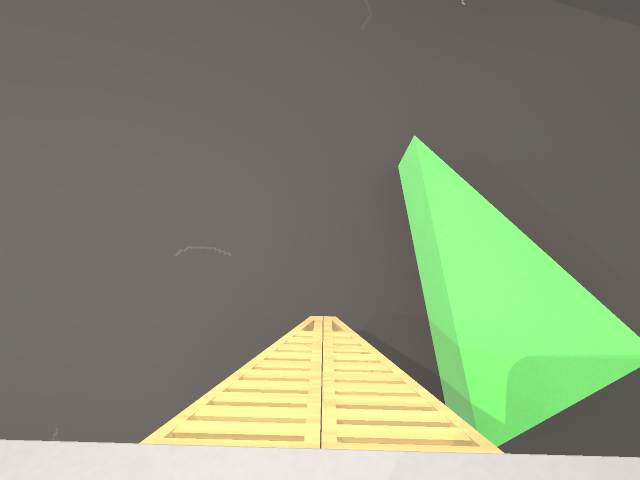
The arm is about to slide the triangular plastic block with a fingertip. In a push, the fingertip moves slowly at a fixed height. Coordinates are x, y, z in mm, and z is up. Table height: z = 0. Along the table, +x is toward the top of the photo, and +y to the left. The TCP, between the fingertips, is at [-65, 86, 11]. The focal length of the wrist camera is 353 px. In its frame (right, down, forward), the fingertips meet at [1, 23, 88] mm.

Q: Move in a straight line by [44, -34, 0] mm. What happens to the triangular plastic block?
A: It slides, and turns clockwise by about 30° (seen from above).
